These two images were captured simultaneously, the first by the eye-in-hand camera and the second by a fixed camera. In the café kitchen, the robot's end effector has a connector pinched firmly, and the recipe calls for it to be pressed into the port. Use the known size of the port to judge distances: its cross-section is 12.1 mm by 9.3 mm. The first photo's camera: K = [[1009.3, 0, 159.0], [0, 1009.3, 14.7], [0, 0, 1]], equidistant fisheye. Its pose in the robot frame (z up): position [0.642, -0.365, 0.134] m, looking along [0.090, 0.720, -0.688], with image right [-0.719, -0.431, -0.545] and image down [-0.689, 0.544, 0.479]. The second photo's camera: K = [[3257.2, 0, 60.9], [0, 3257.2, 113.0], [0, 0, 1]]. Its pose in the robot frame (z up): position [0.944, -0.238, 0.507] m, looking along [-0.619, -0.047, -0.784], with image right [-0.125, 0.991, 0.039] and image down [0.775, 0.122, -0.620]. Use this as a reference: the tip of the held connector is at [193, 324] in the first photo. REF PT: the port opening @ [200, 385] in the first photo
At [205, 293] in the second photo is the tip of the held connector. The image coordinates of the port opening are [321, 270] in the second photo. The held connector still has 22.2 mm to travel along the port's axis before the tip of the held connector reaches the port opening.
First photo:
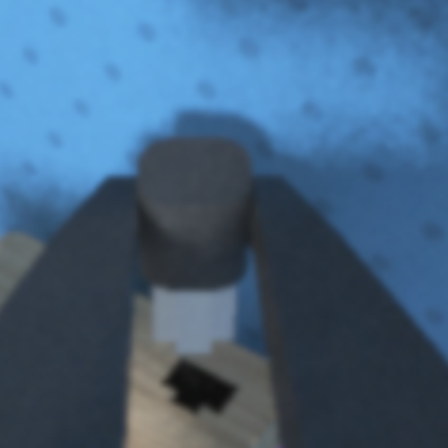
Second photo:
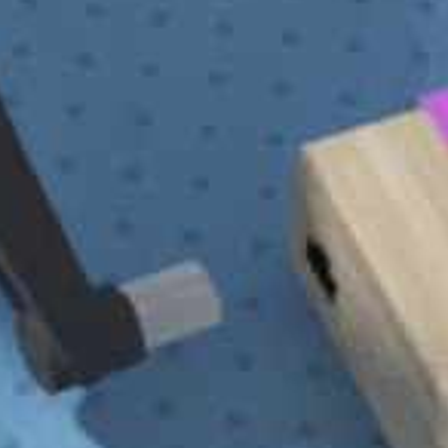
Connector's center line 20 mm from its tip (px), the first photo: [194, 235]
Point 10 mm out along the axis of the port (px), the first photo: [203, 352]
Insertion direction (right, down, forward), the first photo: [-0.02, 0.81, 0.58]
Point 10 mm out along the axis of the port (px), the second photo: [268, 286]
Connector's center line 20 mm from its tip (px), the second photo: [100, 331]
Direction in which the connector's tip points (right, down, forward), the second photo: [0.91, -0.31, 0.29]
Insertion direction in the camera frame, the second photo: [0.92, -0.28, 0.26]
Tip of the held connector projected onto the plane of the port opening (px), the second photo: [323, 255]
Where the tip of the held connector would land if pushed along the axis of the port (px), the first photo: [187, 402]
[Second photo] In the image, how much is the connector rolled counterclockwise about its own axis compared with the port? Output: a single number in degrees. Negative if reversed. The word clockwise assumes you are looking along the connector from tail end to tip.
33
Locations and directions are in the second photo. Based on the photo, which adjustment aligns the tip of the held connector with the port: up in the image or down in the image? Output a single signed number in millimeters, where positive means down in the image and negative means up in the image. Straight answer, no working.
2
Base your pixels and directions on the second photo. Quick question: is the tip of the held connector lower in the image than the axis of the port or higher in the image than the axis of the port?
Higher
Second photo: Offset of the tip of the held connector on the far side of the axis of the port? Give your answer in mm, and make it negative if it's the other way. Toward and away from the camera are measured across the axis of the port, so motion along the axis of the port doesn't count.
-3
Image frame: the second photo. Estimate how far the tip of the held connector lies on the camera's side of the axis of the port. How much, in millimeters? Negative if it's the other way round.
3
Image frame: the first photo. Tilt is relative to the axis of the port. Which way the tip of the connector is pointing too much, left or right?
It points too much to the right.
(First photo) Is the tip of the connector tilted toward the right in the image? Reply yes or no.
yes
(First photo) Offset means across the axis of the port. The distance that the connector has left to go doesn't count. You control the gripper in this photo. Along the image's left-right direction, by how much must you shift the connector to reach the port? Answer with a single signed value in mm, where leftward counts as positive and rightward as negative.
-2 mm
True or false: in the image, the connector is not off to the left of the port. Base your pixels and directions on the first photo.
False
